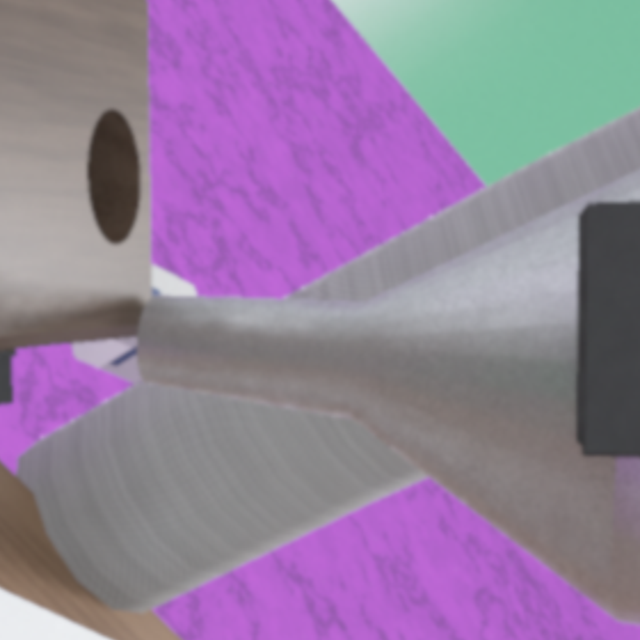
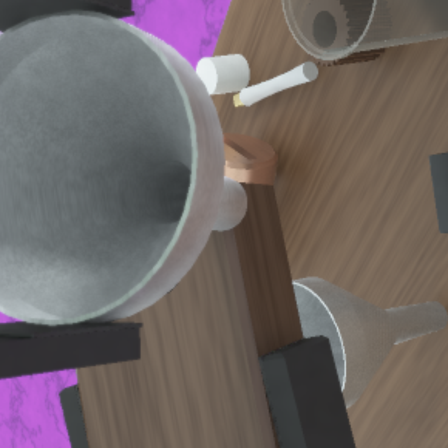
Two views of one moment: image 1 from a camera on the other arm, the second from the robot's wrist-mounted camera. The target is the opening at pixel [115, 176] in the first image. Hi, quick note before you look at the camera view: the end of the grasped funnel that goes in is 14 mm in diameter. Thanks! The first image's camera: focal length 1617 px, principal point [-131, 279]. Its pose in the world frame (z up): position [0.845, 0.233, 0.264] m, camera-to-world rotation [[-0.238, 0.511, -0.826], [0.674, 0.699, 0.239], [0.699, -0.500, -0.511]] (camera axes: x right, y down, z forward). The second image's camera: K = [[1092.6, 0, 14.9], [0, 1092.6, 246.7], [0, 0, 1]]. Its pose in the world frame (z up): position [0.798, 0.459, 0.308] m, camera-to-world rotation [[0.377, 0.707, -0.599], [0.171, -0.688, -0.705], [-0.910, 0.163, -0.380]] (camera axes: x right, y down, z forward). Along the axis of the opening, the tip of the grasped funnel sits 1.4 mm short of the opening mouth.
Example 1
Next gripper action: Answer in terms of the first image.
Tilt the grasped funnel's rear end 5° up in the image and 2° towards the camera, pivoting on its leading end. Move the grasped funnel 20.2 mm up in the image and 7.7 mm towards the camera. Then push it straight in.
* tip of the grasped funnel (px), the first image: [152, 339]
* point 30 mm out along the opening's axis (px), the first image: [361, 165]
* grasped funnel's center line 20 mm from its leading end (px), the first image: [310, 355]
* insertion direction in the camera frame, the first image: [-0.85, 0.01, 0.53]
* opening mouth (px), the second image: [151, 260]
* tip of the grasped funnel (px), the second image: [222, 203]
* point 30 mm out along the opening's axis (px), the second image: [71, 261]
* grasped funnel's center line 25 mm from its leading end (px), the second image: [168, 192]
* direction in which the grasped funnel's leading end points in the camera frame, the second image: [0.56, 0.06, 0.82]
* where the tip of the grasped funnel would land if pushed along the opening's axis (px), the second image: [225, 204]
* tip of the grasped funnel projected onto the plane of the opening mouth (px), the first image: [141, 339]
